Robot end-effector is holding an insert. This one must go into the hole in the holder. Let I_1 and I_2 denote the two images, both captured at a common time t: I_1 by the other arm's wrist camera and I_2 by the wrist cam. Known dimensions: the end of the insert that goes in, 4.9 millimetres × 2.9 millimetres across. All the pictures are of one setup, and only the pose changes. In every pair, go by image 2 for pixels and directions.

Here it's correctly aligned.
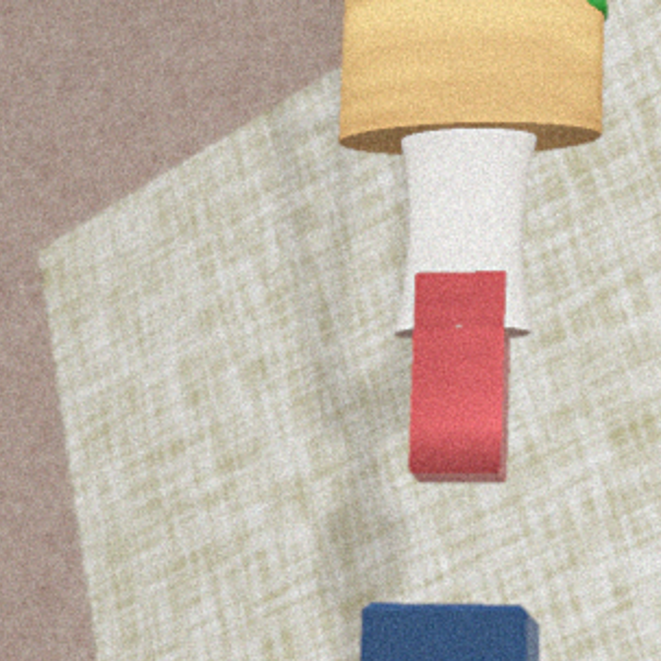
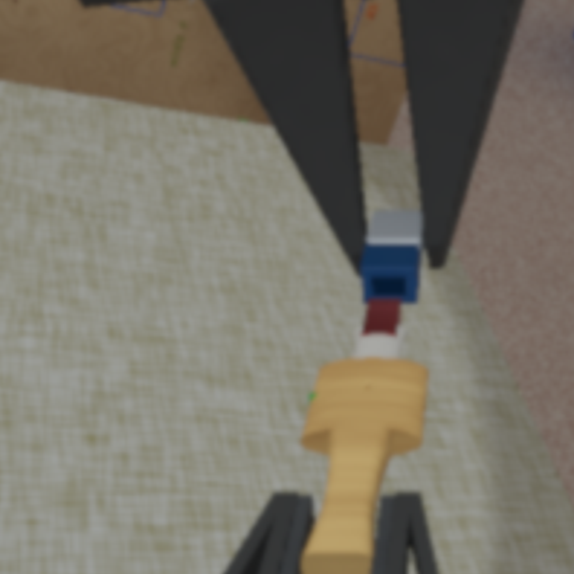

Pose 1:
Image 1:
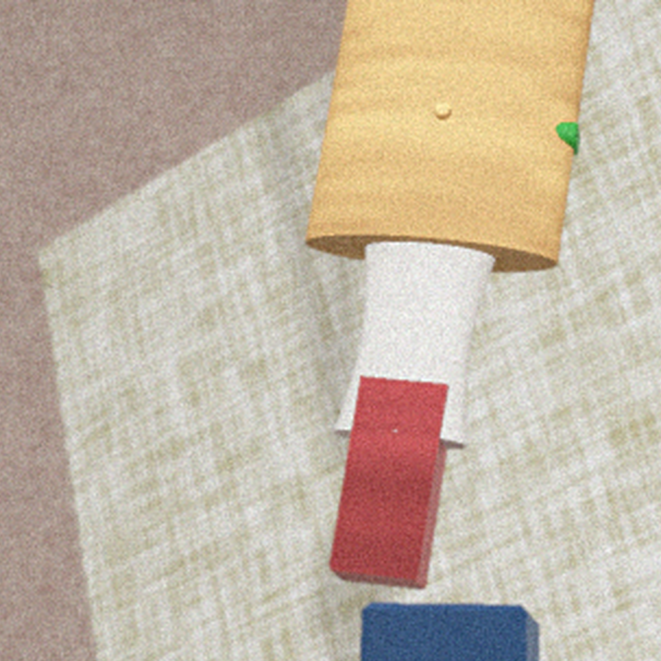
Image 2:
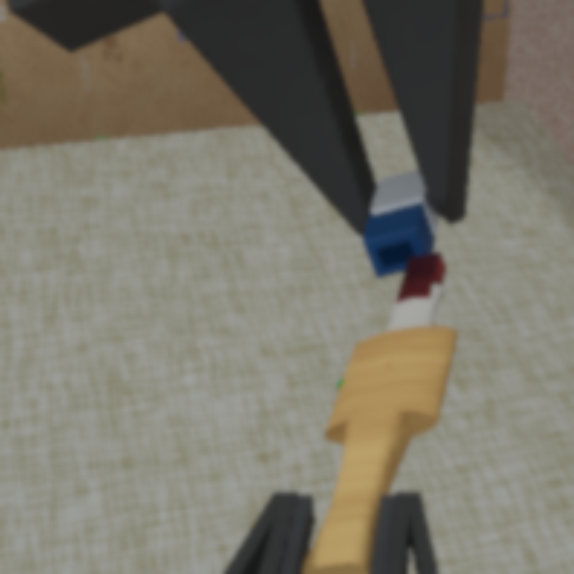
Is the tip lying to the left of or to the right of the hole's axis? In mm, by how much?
Right, 5 mm
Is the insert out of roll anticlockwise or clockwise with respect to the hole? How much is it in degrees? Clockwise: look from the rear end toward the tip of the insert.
0°
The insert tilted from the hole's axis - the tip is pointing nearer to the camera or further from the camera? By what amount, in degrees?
Nearer, 7°

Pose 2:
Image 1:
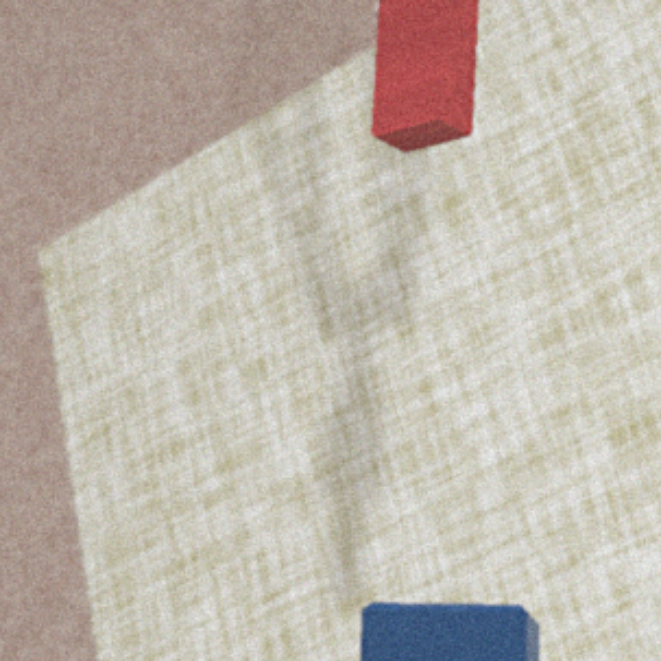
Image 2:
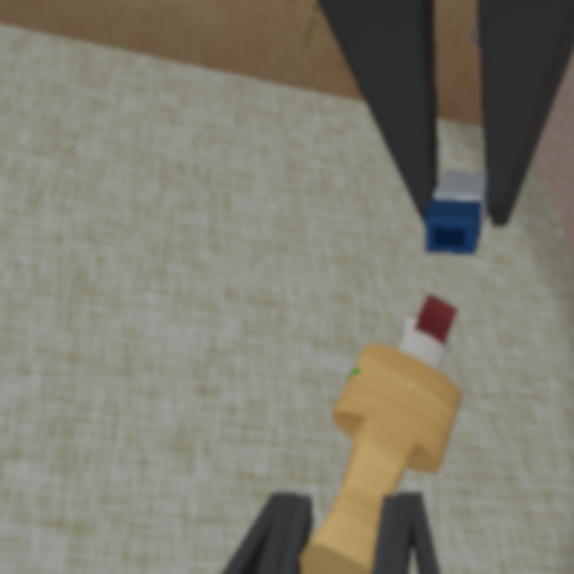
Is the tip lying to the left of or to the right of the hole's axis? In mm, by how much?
Right, 2 mm
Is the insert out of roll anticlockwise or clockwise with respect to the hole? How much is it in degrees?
Clockwise, 29°
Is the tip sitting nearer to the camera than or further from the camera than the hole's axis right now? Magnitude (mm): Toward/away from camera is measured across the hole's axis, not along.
Nearer, 1 mm
